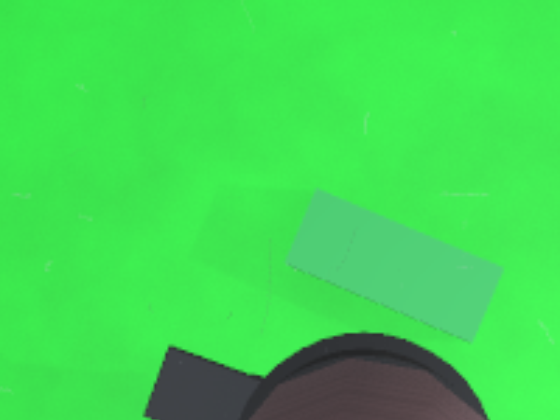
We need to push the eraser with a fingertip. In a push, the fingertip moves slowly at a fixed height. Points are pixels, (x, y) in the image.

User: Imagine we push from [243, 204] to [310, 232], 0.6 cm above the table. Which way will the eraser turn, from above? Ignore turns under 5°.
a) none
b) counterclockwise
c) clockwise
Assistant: a
